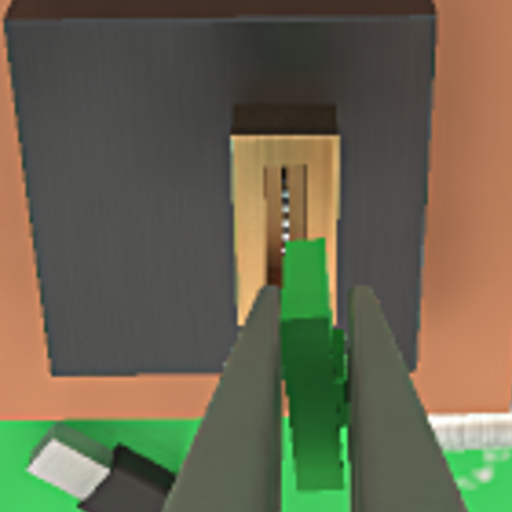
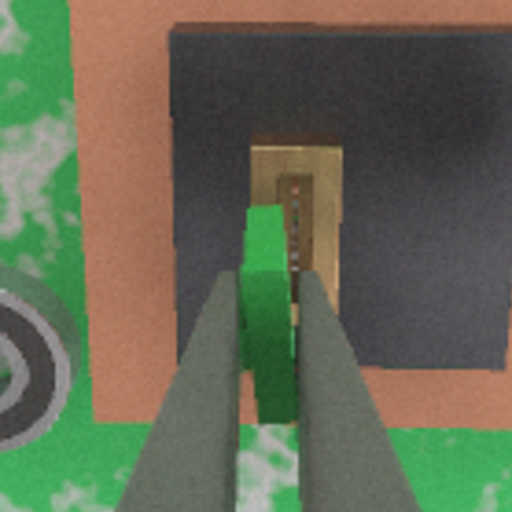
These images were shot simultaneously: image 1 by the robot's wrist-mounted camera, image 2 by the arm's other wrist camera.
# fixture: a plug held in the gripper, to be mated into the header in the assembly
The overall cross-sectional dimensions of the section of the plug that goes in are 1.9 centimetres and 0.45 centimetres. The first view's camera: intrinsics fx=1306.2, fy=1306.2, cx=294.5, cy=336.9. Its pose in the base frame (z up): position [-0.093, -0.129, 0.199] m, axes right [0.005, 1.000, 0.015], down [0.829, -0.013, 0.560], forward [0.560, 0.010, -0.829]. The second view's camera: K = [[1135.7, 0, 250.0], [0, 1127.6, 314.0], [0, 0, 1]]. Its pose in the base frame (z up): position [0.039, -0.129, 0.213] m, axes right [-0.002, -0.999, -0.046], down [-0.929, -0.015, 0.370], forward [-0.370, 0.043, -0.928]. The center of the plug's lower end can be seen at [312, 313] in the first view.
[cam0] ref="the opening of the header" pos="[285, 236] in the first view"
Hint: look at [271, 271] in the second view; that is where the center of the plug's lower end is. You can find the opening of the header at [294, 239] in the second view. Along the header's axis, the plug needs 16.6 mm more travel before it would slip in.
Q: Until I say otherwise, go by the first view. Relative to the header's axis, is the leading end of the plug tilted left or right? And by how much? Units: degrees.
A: 2° right
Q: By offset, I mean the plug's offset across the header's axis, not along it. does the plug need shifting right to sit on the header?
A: no
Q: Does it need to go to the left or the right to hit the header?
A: left
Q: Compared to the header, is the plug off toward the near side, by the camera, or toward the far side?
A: Toward the far side, 1.0 mm.
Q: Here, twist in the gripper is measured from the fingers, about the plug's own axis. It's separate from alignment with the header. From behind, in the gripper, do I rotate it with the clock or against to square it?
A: with
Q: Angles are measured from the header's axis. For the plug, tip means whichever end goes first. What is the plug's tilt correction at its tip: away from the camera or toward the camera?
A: The tip needs 6° toward the camera.
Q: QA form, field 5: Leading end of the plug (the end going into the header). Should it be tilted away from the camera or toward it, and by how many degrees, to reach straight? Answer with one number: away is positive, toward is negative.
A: -6°
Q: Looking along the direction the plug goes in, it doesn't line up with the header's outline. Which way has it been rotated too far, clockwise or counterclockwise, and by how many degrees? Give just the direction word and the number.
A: counterclockwise 5
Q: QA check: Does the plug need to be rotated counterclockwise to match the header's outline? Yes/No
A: No
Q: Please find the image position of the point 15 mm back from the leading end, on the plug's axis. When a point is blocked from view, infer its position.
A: [312, 377]
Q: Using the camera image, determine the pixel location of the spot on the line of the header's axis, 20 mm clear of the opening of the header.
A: [287, 323]
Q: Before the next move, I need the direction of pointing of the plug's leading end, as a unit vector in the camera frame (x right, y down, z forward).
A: [0.02, -0.47, 0.88]
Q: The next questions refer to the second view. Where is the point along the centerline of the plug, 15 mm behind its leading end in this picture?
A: [271, 325]
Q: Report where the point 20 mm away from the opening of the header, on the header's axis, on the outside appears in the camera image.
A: [293, 287]
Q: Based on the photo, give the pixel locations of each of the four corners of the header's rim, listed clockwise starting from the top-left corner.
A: [277, 174], [314, 174], [311, 302], [276, 302]
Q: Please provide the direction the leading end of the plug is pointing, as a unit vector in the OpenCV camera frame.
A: [0.02, -0.47, 0.88]
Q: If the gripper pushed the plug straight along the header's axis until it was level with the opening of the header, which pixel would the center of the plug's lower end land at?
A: [274, 233]
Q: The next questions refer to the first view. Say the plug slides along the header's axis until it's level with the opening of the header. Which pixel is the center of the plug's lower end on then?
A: [309, 242]
